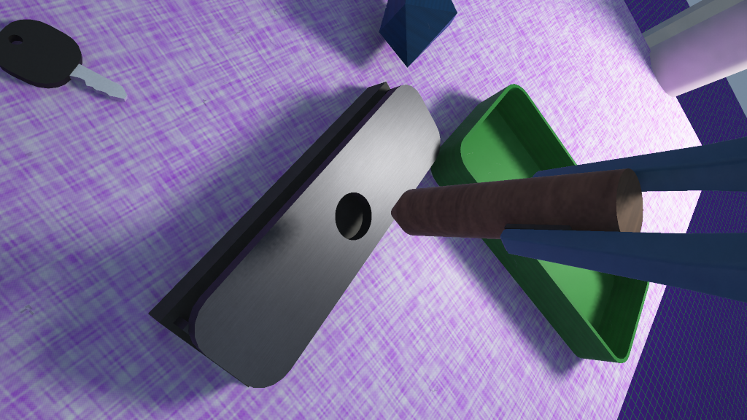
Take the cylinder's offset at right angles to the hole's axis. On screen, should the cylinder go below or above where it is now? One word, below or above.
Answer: below

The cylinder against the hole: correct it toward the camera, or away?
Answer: away

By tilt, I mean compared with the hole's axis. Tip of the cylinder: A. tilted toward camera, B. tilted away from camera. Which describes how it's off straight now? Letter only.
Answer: B

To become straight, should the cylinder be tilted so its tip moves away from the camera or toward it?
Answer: It should be tilted so its tip moves toward the camera.
